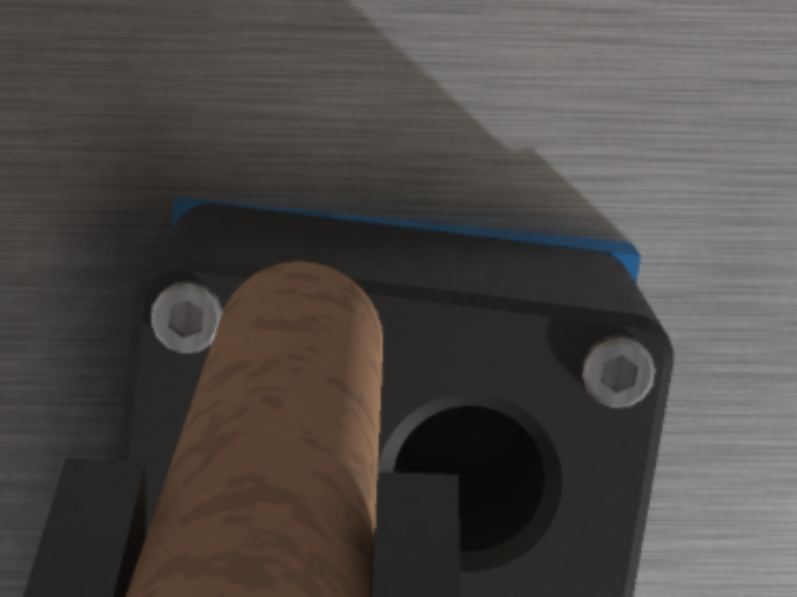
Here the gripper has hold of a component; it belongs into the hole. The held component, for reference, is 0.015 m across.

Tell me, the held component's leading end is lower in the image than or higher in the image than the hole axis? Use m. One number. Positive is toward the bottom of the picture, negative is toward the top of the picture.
-0.018
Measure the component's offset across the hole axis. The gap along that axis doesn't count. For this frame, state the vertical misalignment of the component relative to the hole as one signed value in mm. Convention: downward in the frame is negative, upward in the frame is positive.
+18 mm
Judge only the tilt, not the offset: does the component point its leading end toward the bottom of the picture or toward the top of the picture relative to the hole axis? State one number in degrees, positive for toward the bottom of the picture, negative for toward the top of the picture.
-3
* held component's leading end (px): [299, 343]
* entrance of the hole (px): [469, 483]
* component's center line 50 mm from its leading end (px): [265, 527]
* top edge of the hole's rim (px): [470, 409]
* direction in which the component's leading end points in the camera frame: [0.05, -0.32, 0.94]
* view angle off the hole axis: 15°
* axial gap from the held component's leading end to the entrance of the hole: 0.017 m
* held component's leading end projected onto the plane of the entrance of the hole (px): [307, 307]
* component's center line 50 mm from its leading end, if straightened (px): [270, 491]
